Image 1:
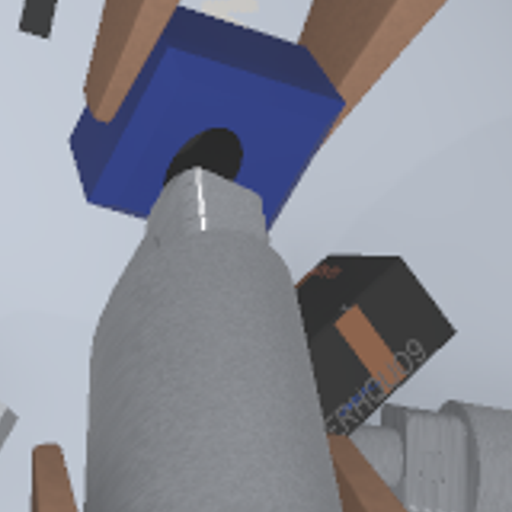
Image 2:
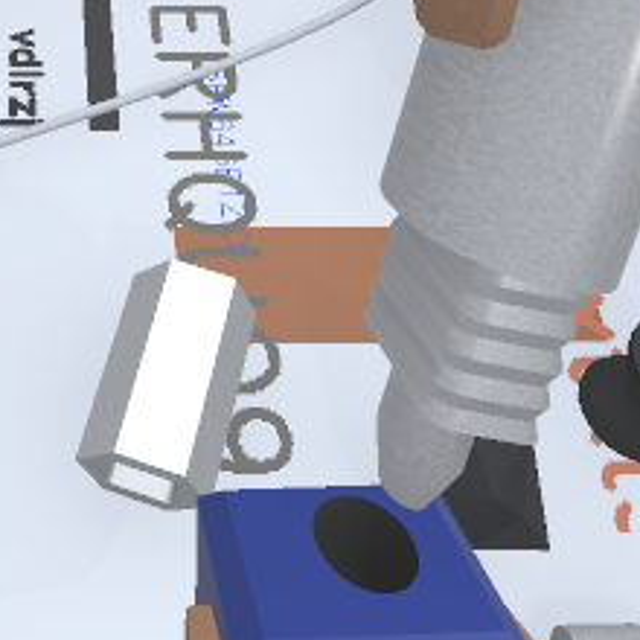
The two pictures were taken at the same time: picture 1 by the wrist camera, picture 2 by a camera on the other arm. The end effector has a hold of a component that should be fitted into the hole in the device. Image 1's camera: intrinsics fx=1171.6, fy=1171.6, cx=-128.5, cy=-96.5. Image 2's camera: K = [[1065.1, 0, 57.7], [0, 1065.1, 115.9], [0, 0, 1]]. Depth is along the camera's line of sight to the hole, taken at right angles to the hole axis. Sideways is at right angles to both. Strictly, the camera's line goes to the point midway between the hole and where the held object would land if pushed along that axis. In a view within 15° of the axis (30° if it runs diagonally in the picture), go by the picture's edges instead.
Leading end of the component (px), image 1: (179, 195)
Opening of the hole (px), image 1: (202, 171)
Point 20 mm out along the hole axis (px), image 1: (254, 284)
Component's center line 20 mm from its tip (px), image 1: (187, 302)
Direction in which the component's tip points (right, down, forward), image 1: [0.20, -0.32, 0.93]
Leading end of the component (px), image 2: (402, 487)
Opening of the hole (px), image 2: (364, 541)
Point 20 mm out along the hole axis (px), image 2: (377, 338)
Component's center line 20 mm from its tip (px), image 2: (470, 284)
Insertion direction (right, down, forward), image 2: [0.03, 0.96, 0.28]
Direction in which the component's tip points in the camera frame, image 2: [-0.20, 0.94, 0.26]
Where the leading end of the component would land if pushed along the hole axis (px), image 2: (399, 529)
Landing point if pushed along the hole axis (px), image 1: (170, 173)
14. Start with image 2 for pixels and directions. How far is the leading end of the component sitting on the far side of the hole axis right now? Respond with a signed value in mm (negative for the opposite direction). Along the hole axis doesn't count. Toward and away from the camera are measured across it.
2.6
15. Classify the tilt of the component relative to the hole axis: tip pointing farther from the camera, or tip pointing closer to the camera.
Closer
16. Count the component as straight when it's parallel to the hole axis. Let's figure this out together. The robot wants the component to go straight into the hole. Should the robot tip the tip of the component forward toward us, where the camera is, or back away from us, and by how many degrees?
Back away from us, 5 degrees.
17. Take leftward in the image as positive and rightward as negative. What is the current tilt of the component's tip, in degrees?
12°
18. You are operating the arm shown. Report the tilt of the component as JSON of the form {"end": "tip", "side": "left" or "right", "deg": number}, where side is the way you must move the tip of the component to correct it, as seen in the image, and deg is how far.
{"end": "tip", "side": "right", "deg": 12}
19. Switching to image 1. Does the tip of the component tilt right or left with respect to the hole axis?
Right
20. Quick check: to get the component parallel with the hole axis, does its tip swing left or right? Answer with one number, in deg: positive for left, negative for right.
10
